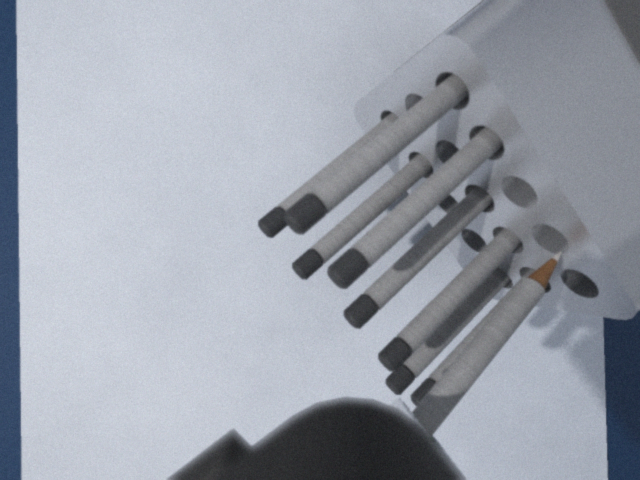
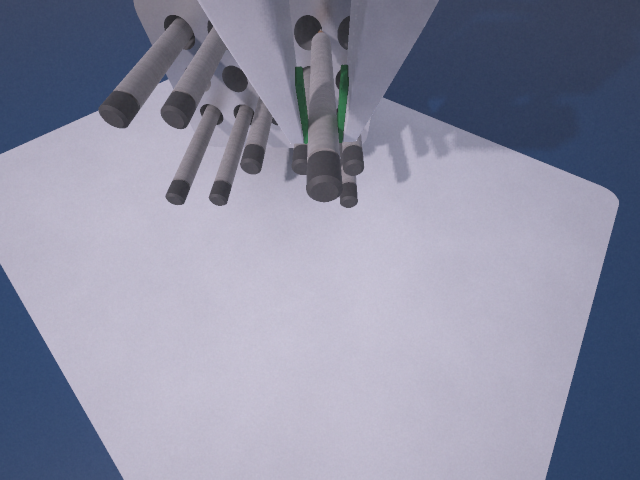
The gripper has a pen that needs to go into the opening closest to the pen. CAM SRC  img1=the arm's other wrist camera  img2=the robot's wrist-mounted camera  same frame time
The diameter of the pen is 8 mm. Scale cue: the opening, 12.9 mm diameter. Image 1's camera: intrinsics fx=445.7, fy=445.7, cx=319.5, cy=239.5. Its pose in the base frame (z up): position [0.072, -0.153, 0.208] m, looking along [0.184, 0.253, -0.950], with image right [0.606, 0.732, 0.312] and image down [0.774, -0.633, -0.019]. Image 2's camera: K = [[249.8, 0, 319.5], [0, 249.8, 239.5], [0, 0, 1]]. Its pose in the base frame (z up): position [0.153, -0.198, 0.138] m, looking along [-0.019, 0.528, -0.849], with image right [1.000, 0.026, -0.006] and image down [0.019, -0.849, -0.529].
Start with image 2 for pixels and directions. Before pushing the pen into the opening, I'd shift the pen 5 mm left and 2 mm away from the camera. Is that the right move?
No. Swing the pen's rear end 3 degrees away from the camera, pivoting on its leading end. Then make that move, and guide it straight in.
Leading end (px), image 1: [560, 252]
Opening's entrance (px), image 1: [549, 239]
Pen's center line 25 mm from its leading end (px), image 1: [517, 305]
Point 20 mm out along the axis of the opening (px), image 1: [511, 278]
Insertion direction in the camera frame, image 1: [0.73, -0.63, 0.25]
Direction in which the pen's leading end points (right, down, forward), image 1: [0.70, -0.66, 0.29]
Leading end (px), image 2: [320, 30]
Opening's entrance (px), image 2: [308, 33]
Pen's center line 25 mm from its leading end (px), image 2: [321, 52]
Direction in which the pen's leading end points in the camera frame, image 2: [-0.01, -0.82, 0.57]
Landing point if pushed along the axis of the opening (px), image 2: [320, 30]
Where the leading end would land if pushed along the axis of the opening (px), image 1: [561, 252]
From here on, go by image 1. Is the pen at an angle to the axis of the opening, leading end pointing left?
Yes
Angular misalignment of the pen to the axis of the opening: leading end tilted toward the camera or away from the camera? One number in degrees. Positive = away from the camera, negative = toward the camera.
1
